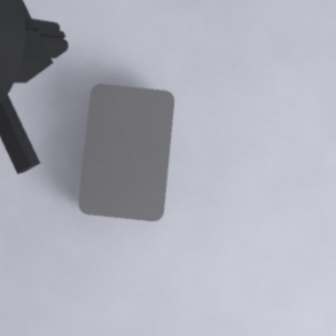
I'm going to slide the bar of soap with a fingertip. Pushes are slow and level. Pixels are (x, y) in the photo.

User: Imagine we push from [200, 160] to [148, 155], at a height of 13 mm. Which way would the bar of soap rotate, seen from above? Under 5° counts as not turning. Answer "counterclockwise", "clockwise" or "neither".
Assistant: neither

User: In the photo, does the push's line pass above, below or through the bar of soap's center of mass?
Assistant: Through it

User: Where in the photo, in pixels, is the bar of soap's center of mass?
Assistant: [126, 153]
